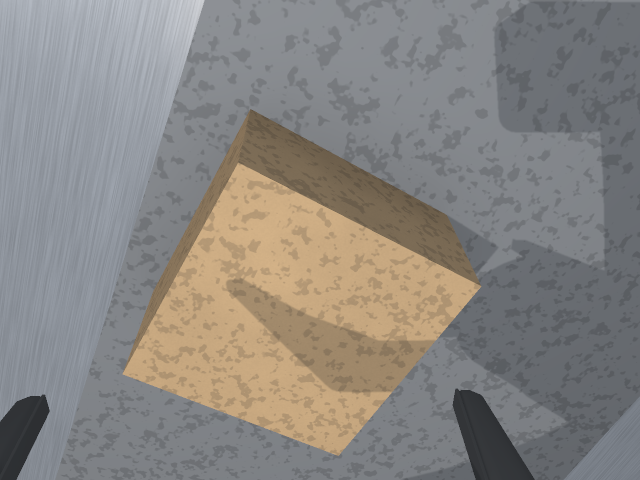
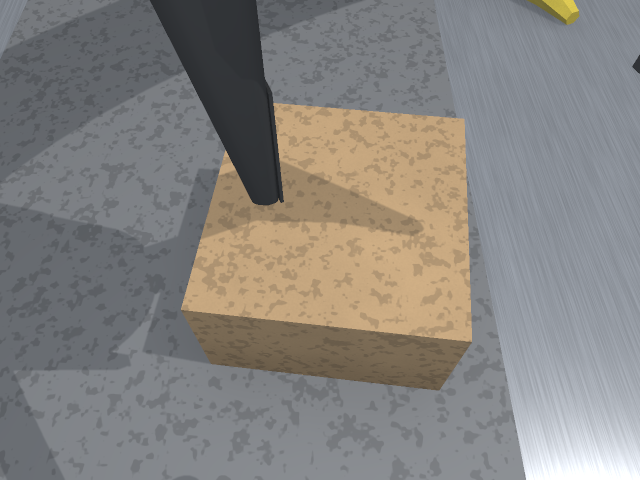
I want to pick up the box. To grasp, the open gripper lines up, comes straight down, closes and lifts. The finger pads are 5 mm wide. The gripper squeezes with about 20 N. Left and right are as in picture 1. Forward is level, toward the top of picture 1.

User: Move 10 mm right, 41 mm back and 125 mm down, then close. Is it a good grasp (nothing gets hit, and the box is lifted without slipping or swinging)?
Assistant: No

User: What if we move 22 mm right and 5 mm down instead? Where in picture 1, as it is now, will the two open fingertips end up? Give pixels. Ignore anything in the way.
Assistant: (153, 385) and (542, 380)

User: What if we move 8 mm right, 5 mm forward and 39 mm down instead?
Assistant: (126, 282) and (452, 279)

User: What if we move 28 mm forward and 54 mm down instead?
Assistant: (96, 184) and (420, 183)

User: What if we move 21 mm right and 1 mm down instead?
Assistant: (148, 395) and (546, 389)
